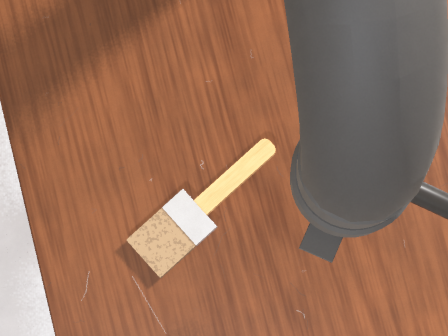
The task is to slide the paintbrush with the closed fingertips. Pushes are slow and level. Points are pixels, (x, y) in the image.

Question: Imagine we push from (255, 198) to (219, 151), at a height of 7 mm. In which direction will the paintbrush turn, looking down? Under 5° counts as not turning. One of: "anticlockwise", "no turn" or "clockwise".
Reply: anticlockwise
